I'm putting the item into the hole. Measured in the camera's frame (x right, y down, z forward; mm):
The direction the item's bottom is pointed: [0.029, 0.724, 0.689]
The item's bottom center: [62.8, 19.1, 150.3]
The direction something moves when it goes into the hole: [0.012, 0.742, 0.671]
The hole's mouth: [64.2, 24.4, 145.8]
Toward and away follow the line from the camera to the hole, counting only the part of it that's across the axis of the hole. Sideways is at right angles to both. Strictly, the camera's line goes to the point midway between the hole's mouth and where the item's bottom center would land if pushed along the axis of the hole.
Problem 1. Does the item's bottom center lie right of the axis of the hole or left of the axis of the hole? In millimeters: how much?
left, 4.9 mm
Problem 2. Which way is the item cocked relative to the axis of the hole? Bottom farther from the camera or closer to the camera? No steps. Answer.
farther
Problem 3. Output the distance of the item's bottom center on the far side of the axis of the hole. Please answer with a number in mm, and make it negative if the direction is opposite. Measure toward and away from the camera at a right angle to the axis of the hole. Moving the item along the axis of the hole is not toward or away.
5.1
